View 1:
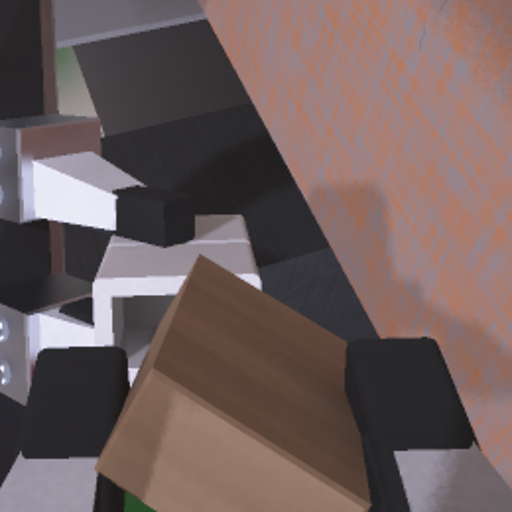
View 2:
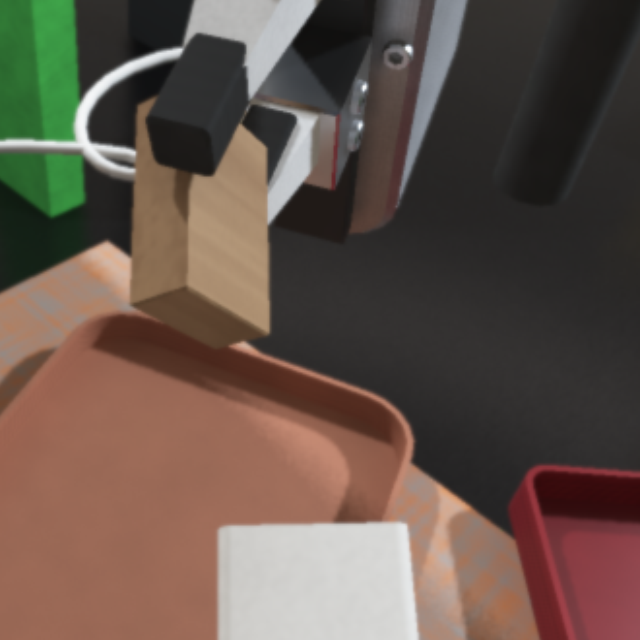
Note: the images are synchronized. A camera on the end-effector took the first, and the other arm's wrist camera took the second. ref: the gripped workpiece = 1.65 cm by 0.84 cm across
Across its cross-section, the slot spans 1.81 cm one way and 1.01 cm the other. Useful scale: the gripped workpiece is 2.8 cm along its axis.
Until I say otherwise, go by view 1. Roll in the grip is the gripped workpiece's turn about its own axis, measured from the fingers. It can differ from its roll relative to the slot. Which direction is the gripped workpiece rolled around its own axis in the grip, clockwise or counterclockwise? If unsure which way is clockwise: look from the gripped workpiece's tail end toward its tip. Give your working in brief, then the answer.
Across its tip, its midline runs from (179,287) to (324,376)
Square in the fingers, that would run from (169,330) to (335,333)
So it's rolled about 31° clockwise
=> Clockwise

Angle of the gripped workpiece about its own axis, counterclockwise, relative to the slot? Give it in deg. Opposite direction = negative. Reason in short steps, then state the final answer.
Across its tip, its midline runs from (179,287) to (324,376)
Matched to the slot, that would run from (169,330) to (335,333)
So it's rolled about 32° clockwise
=> -32

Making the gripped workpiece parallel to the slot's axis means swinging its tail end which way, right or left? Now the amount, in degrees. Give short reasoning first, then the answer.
Tip at (251,331)
20 mm back along its center line: (236,432)
If it were straight, that would be at (270,429)
The difference has a component of 33.8 px left
At about 13.33 px/mm, that's 33.8 / 13.33 = 2.5 mm
Its tail end leans asin(2.5 / 20) = 7° that way, so its tip points right
=> 7 degrees right

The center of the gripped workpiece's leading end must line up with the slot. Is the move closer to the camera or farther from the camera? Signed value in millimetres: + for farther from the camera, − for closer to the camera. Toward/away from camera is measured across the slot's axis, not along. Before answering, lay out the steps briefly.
View 1: tip at (251,331), slot at (178,330)
View 2: tip at (202,322), slot at (309,560)
Let g be the gap along the axis, d the offset away from view 1's camera, and s the offset to the right in view 1
s ≈ 8.4 mm
In view 1 it looks -0.4 mm out along the axis: 0.35 g + 0.93 d - 0.1 s = -0.4
In view 2 it looks 28.1 mm out along the axis: 0.97 g - 0.01 d - 0.24 s = 28.1
Solving: g = 30.9 mm, d = -11.2 mm
=> +11.2
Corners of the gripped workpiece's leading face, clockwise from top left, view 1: (200,252), (346,340), (303,411), (159,322)
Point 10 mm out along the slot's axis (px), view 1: (176,360)
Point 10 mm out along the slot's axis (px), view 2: (304,459)
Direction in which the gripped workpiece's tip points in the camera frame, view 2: [0.00, 0.95, -0.30]
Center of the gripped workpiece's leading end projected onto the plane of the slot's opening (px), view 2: (198,582)
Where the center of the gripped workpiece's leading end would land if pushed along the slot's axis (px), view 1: (235,248)

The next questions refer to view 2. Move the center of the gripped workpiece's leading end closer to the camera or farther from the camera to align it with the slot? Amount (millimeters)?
8.8 mm closer
